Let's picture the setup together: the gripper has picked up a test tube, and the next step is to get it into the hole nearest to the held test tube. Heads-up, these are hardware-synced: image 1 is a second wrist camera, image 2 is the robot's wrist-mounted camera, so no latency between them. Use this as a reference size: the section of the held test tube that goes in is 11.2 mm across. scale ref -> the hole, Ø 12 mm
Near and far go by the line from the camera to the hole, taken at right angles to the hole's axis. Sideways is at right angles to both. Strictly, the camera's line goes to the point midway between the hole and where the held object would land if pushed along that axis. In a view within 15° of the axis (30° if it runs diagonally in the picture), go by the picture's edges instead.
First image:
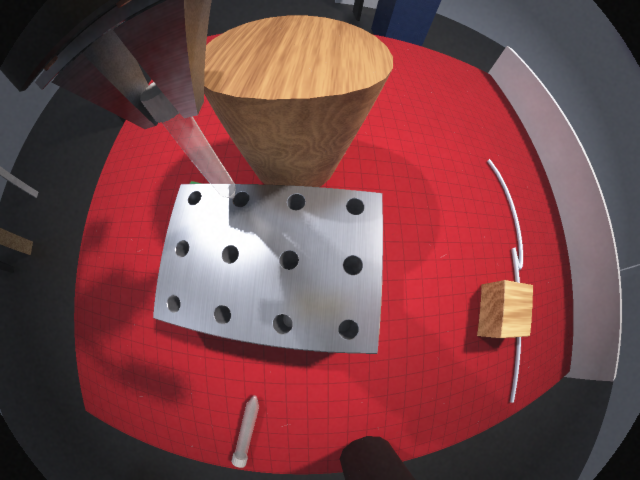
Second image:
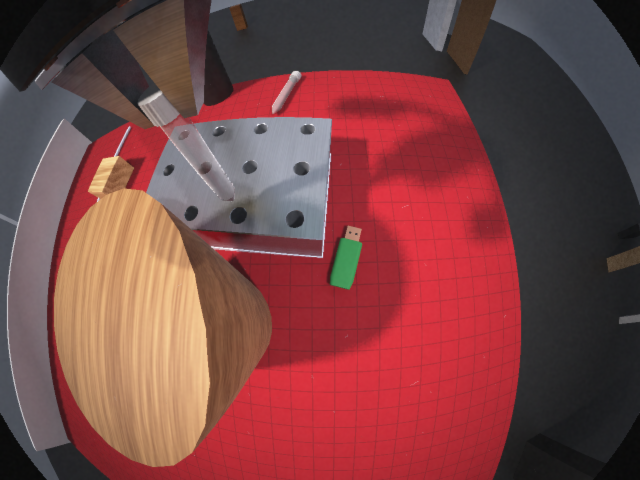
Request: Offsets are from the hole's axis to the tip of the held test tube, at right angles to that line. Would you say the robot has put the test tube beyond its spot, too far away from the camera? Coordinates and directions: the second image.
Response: Yes
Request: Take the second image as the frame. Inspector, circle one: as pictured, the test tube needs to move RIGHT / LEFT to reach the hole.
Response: Left
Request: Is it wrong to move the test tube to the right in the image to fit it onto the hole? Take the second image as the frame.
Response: Yes
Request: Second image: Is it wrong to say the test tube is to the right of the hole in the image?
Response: No
